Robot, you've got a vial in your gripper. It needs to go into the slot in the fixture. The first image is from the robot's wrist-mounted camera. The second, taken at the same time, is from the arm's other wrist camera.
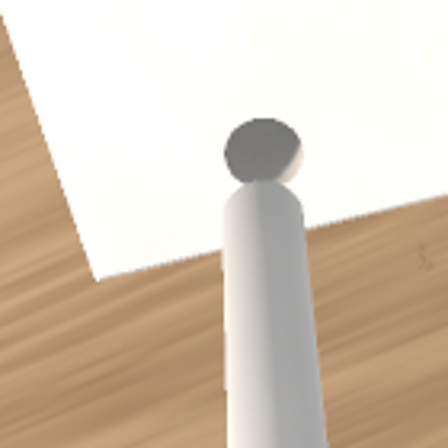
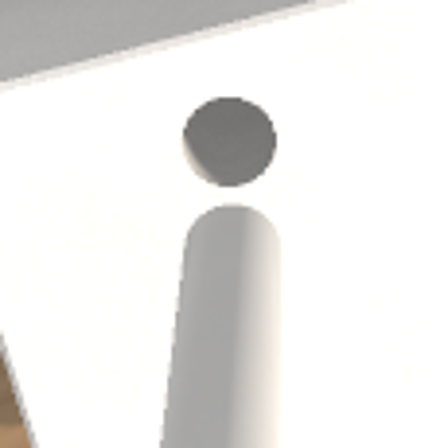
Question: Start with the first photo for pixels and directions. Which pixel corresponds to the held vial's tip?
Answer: (262, 212)
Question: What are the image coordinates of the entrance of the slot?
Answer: (264, 154)
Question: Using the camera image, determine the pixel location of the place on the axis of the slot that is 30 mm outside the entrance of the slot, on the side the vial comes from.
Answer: (262, 274)
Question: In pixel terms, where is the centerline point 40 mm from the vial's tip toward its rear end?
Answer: (276, 420)
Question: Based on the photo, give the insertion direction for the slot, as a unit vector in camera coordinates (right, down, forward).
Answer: [-0.08, -0.43, 0.90]
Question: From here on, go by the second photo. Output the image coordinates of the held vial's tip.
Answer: (233, 247)
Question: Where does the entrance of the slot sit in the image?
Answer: (229, 142)
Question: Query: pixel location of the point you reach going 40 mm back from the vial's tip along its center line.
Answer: (222, 419)
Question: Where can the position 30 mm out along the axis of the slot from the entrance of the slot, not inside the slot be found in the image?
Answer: (234, 247)
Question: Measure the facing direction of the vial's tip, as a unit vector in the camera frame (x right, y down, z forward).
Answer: [-0.04, -0.27, 0.96]
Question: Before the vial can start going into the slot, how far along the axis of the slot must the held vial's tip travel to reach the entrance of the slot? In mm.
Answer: 22 mm
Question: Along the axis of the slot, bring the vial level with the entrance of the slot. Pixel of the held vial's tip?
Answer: (229, 171)
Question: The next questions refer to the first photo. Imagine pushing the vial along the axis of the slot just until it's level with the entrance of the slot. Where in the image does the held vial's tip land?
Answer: (263, 130)
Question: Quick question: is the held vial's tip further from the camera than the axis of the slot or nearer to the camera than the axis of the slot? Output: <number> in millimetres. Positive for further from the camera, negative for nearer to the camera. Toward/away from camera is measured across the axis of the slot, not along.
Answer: -3
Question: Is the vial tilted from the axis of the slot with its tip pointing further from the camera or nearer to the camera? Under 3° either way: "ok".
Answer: ok
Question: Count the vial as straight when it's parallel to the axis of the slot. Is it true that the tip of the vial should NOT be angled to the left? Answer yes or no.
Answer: yes
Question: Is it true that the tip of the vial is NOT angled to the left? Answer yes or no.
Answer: no
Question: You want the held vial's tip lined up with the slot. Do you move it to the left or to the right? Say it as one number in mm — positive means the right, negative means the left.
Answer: 0
